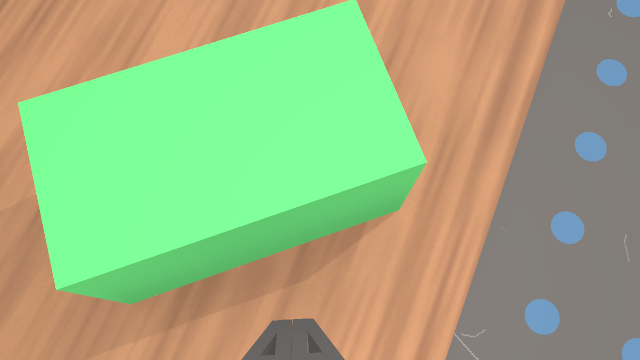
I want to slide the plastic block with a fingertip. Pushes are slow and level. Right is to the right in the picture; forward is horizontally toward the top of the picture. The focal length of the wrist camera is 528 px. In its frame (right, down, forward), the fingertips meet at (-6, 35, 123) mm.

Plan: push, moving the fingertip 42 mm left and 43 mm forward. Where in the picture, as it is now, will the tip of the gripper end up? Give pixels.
(132, 158)

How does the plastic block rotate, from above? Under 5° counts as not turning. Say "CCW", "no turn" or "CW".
CW

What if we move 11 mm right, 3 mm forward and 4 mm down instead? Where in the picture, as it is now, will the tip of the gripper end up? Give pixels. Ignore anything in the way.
(340, 318)

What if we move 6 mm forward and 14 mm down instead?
(295, 309)

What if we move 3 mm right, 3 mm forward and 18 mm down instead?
(310, 320)

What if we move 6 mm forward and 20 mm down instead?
(297, 311)

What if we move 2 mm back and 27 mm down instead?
(298, 343)

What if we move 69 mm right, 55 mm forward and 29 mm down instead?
(521, 151)

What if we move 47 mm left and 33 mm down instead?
(137, 334)
